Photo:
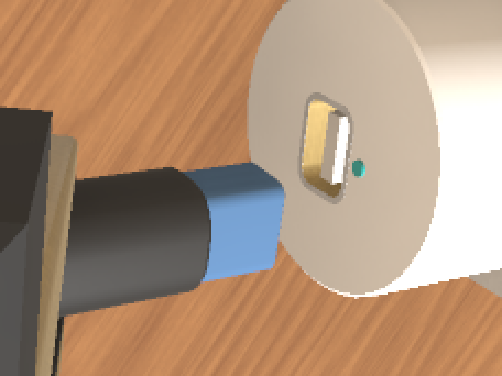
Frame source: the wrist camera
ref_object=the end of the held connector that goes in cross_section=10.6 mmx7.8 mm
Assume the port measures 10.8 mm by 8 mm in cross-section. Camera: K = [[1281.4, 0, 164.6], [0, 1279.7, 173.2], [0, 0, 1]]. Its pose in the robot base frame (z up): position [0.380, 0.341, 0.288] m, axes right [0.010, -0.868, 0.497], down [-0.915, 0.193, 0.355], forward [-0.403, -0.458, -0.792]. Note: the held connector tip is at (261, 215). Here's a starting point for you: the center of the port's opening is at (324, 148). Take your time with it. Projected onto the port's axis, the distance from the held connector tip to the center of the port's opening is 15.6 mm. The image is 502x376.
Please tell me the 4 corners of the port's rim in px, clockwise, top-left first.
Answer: (310, 95), (351, 116), (339, 202), (300, 178)
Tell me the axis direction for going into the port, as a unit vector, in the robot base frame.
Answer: [-0.08, -1.00, 0.00]
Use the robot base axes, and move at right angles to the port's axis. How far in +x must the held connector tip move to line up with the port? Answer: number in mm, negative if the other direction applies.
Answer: +2.3
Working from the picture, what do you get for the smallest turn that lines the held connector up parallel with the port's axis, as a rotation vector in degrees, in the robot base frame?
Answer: [0, 0, 0]
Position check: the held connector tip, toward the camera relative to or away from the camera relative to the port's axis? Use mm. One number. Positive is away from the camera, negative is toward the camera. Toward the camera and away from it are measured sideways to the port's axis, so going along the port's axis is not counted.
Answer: -7.8
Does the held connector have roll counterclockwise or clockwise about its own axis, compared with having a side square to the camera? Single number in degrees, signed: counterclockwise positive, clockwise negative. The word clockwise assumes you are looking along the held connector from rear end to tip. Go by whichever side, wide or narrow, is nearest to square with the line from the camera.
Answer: -30
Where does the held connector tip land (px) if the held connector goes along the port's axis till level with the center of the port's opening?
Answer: (373, 196)
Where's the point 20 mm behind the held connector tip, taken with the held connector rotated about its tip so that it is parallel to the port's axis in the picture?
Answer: (97, 242)
